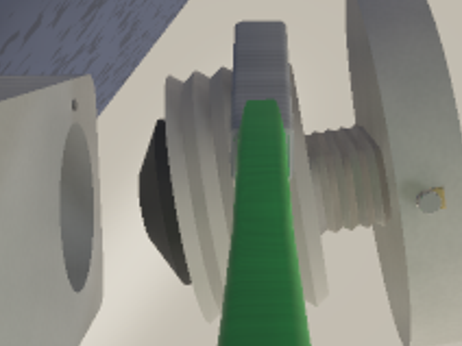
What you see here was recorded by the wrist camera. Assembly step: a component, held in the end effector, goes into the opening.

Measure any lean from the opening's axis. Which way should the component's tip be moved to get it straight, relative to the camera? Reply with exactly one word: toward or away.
toward

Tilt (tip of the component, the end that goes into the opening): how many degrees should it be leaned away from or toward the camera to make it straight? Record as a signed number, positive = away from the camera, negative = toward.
-2°

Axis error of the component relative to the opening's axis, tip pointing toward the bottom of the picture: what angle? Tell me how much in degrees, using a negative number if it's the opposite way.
9

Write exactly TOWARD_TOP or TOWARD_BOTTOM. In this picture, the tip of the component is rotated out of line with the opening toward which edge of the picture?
TOWARD_BOTTOM
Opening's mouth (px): (78, 207)
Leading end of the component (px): (146, 206)
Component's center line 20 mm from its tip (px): (267, 186)
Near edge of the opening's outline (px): (59, 207)
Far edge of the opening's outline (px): (93, 207)
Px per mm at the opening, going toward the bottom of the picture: 6.1
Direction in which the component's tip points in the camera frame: [-0.99, 0.16, 0.05]
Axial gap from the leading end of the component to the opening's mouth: 11.0 mm
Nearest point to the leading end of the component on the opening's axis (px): (146, 206)
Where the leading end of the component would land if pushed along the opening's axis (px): (78, 207)
